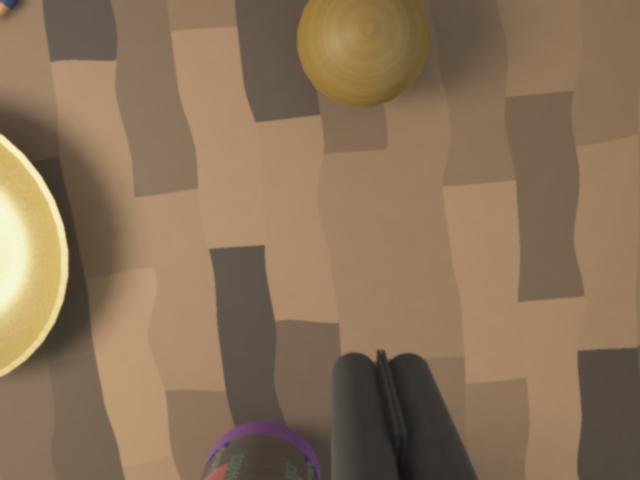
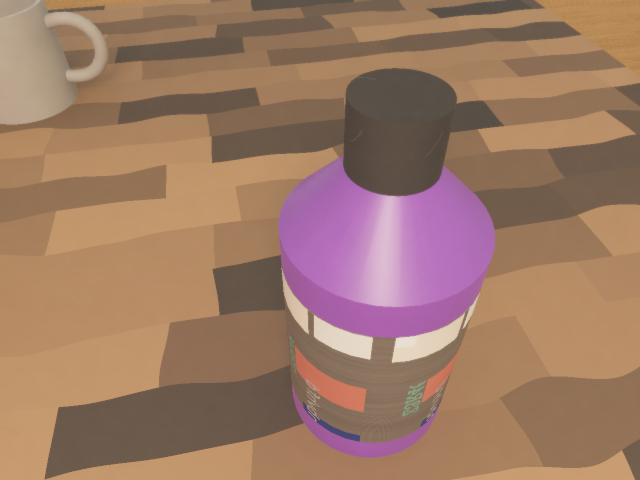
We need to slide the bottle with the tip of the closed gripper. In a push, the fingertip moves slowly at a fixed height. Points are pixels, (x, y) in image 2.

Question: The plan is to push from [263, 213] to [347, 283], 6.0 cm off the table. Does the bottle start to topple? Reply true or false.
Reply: false
